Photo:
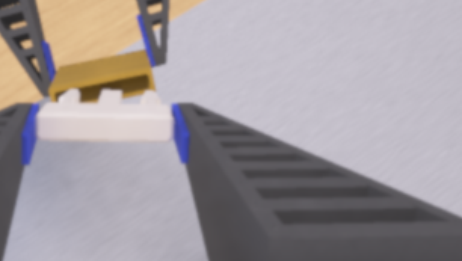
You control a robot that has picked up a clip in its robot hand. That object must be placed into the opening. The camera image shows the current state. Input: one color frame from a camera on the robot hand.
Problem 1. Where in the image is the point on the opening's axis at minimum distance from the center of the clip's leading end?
[102, 93]

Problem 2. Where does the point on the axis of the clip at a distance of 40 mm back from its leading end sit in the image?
[105, 125]

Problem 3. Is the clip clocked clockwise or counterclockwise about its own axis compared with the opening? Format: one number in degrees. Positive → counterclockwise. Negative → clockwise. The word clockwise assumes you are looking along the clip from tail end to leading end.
-12.6

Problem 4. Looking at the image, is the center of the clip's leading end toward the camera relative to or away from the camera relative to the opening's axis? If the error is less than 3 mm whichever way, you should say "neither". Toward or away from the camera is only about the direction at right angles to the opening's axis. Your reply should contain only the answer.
neither

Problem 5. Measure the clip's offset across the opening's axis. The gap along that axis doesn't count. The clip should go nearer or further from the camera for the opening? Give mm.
Nearer, 1 mm.

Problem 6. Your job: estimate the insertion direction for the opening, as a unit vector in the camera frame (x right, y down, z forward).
[-0.05, -0.17, 0.98]

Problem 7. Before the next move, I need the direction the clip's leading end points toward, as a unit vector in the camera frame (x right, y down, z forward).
[-0.01, -0.07, 1.00]

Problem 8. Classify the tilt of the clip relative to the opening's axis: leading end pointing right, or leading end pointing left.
Right

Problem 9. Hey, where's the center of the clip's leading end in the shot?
[111, 96]

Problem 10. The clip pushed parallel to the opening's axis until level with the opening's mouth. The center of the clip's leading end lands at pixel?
[111, 93]

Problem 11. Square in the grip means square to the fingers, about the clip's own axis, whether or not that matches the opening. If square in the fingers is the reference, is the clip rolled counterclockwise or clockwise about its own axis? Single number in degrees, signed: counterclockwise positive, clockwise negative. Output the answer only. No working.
-0.3

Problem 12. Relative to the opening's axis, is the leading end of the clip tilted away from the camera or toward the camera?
Away

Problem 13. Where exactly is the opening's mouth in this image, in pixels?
[102, 90]

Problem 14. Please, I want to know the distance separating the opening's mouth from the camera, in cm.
18.5 cm

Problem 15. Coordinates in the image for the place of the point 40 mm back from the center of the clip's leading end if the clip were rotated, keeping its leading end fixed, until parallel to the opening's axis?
[111, 140]

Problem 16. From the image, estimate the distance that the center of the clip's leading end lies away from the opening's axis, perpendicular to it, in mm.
4 mm
